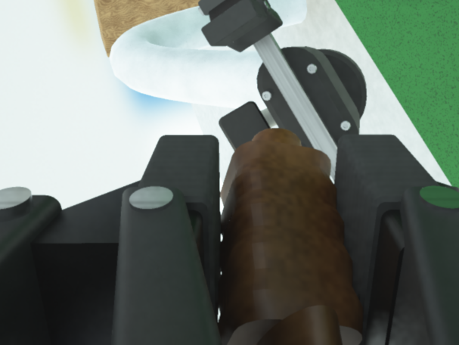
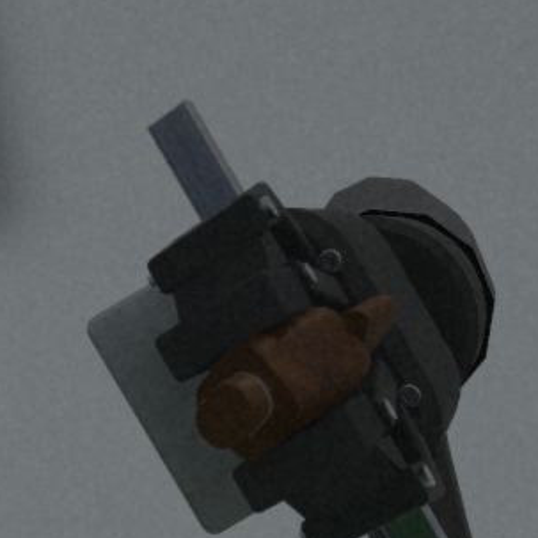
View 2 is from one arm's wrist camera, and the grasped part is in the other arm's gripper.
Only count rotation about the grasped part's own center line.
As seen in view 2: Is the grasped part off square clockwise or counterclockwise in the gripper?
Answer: Counterclockwise
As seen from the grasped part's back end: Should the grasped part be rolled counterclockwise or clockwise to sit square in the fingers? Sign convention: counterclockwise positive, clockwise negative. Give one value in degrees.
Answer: 13
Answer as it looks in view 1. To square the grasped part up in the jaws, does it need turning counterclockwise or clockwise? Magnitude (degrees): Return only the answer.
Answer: Counterclockwise, 13°
